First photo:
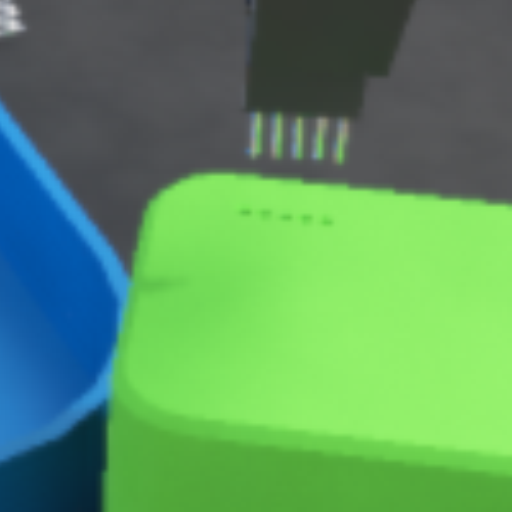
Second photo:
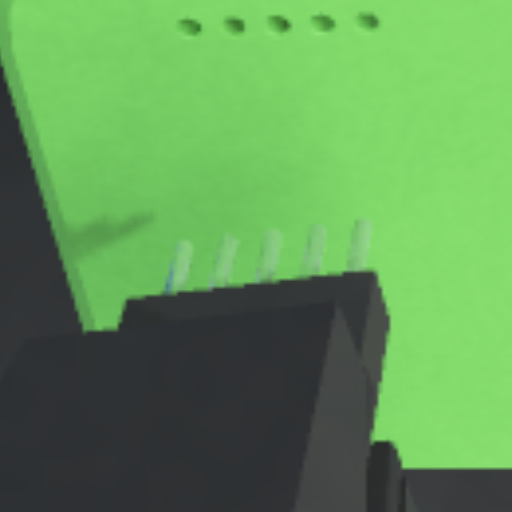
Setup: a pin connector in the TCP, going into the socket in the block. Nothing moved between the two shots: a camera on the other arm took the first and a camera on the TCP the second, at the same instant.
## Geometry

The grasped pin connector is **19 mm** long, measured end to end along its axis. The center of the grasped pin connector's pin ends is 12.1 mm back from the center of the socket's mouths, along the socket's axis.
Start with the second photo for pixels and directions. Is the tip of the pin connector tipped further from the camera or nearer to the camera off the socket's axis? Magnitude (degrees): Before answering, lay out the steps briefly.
If it were straight, the pin connector would be seen about 47° from end-on
It's seen about 39° from end-on
Its tail end leans 47 - 39 = 8° nearer to the camera, so its tip points further from the camera
Answer: Further, 8 deg
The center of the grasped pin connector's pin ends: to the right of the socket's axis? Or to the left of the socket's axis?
Right
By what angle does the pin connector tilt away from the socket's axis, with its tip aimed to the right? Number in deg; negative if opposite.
2
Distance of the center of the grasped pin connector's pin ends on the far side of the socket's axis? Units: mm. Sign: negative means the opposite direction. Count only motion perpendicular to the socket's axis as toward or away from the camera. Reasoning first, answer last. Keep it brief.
The second photo: tip at [273, 236], socket at [277, 26]
The first photo: tip at [295, 156], socket at [285, 215]
Let g be the gap along the axis, d the offset away from the second photo's camera, and s the offset to the right in the second photo
s ≈ 1.8 mm
In the second photo it looks 11.2 mm out along the axis: 0.68 g + 0.73 d - 0.01 s = 11.2
In the first photo it looks 7.2 mm out along the axis: 0.81 g - 0.56 d - 0.17 s = 7.2
Solving: g = 12.1 mm, d = 4.1 mm
Answer: 4.1
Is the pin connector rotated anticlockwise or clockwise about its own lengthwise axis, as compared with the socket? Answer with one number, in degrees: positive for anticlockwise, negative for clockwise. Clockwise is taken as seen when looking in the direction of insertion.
7
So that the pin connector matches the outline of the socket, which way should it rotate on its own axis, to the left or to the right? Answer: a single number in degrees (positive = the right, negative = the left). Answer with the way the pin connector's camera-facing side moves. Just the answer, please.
7
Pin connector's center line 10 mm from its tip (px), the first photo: [305, 80]
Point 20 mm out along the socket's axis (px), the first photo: [299, 80]
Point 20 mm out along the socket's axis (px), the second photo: [229, 288]
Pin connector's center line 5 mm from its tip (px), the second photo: [260, 294]
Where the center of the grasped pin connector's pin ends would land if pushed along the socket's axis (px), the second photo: [299, 83]
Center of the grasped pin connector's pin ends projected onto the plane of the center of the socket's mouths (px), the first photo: [287, 237]
